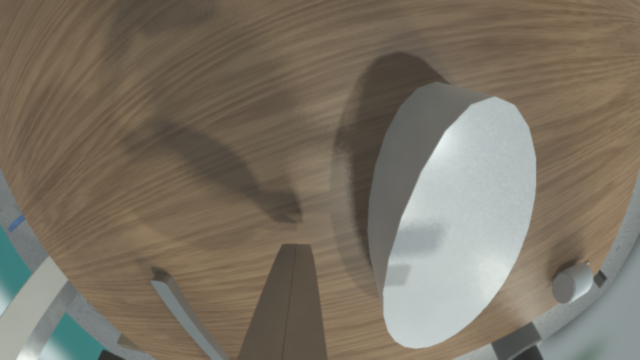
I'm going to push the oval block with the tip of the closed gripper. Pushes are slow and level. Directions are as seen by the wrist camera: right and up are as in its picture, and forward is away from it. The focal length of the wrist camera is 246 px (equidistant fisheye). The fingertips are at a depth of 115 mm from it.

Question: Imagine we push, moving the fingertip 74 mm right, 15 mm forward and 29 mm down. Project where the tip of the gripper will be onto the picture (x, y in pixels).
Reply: [424, 282]

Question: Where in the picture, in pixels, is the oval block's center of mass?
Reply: [442, 245]

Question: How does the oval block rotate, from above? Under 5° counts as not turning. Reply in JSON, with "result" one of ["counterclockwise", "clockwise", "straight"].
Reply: {"result": "counterclockwise"}

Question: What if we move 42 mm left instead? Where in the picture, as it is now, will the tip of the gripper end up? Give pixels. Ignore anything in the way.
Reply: [216, 244]

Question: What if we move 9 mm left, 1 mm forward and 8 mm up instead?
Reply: [277, 230]

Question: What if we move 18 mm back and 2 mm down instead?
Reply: [292, 263]

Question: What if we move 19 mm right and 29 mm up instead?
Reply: [335, 186]
